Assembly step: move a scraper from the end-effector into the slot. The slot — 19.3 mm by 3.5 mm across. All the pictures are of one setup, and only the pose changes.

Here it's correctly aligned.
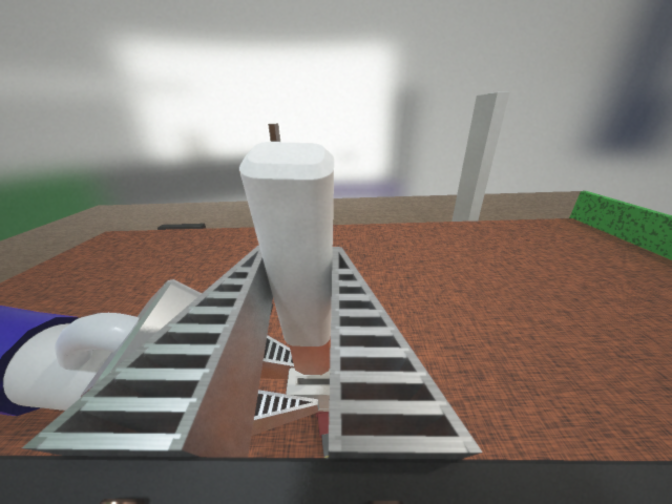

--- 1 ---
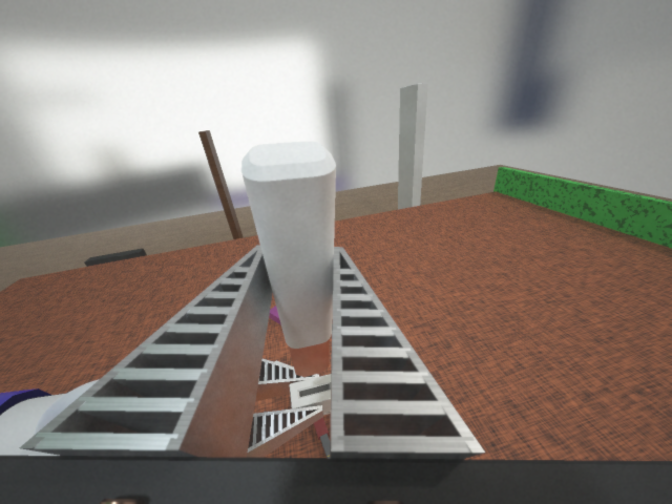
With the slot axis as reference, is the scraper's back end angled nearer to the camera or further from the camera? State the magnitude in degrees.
0°
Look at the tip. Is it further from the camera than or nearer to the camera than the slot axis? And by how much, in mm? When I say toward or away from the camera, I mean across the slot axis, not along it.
further, 0.4 mm
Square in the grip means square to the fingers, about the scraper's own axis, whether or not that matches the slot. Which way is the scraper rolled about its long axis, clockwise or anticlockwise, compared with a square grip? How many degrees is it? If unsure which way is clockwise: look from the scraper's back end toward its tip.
anticlockwise, 14°
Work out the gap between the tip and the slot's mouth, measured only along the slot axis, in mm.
26.5 mm

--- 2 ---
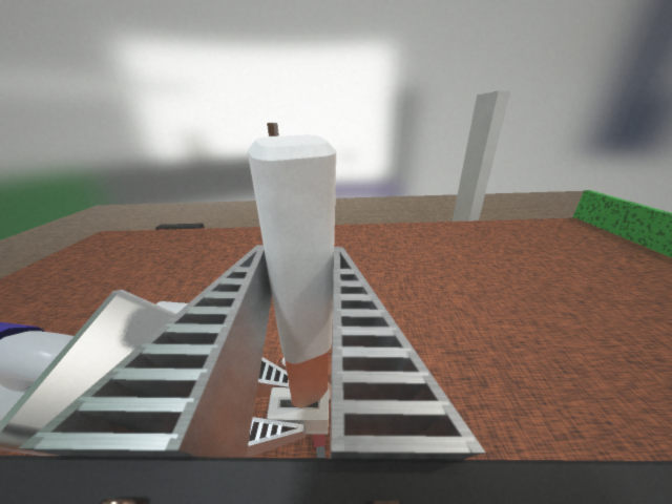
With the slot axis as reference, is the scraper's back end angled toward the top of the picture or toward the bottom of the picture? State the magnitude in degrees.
up, 10°
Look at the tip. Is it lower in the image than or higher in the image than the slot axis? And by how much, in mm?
lower, 0.3 mm
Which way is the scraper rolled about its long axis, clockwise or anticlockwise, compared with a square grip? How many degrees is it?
anticlockwise, 24°
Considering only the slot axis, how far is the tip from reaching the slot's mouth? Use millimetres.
Can't tell exactly when looking along the axis: probably 0 to 8 mm. A side view would help.

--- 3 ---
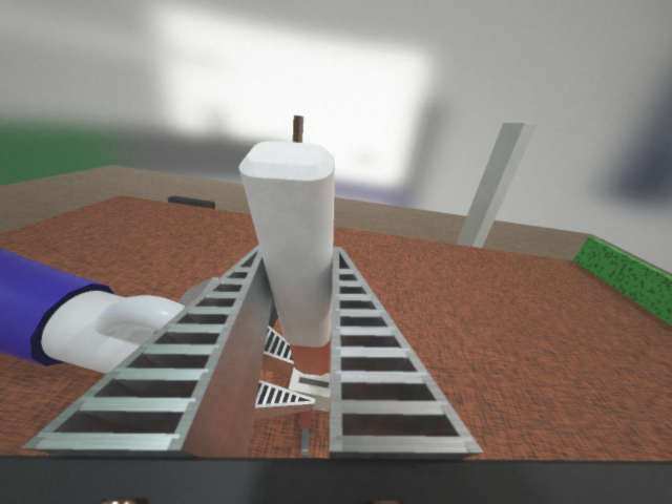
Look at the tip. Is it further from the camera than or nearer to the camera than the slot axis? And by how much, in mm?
nearer, 5.1 mm
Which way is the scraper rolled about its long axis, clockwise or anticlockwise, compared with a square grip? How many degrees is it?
clockwise, 4°
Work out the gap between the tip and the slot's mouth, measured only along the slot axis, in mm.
29.4 mm

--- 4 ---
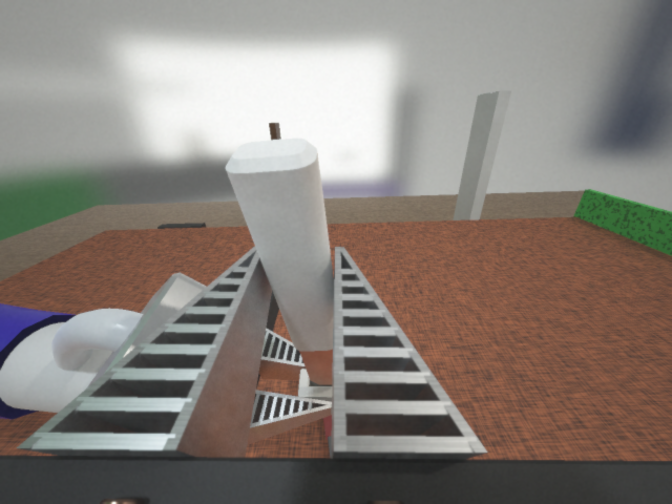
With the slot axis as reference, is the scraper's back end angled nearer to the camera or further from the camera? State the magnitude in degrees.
further, 3°
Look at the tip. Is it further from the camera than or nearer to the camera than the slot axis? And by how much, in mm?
nearer, 1.7 mm
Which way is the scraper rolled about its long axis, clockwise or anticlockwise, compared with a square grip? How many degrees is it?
0°
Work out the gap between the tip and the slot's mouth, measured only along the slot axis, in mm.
3.4 mm

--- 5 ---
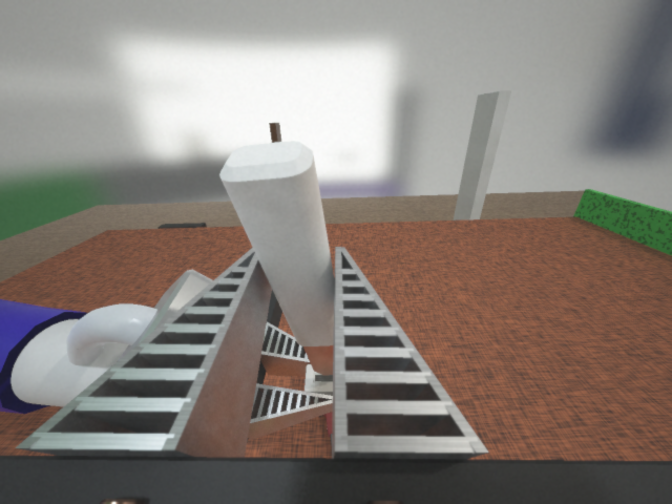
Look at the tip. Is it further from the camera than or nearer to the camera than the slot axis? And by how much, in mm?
further, 0.3 mm
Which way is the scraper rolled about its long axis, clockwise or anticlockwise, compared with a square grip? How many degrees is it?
0°
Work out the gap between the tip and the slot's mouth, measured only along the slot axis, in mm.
4.7 mm

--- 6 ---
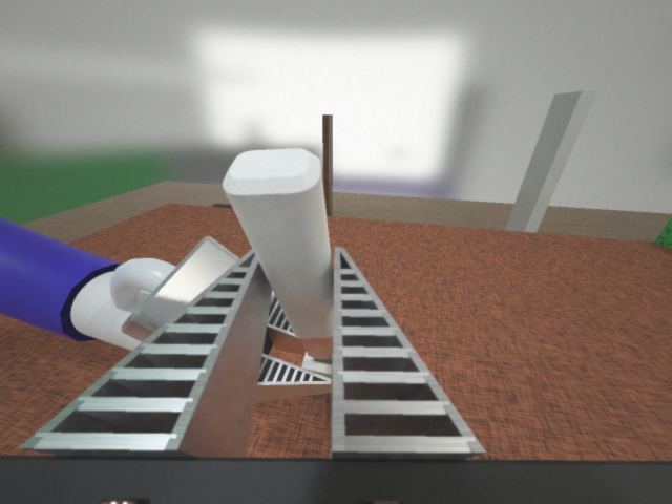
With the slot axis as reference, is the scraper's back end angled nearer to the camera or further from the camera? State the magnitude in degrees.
nearer, 4°
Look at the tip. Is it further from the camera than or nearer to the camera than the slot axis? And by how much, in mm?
further, 0.5 mm
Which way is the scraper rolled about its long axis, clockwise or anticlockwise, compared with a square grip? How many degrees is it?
0°
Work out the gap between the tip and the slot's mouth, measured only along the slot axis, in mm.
2.4 mm

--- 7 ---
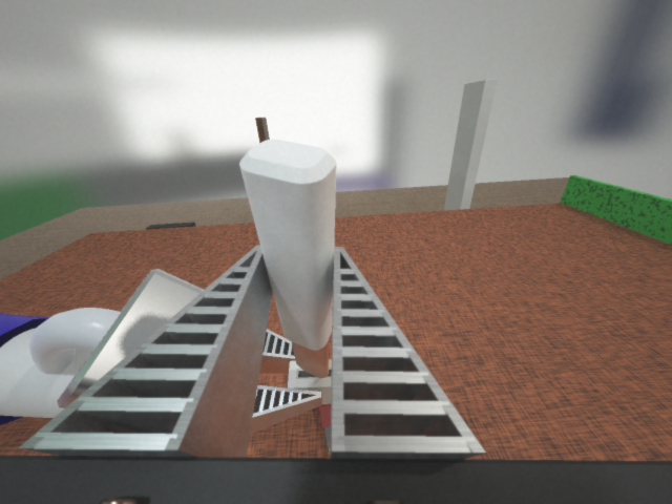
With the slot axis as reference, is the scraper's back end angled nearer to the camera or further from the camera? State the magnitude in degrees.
further, 1°
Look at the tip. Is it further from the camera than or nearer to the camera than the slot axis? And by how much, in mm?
nearer, 0.3 mm
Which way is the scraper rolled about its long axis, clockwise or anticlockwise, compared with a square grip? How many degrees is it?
clockwise, 21°
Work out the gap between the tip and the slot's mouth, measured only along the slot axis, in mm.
0.2 mm
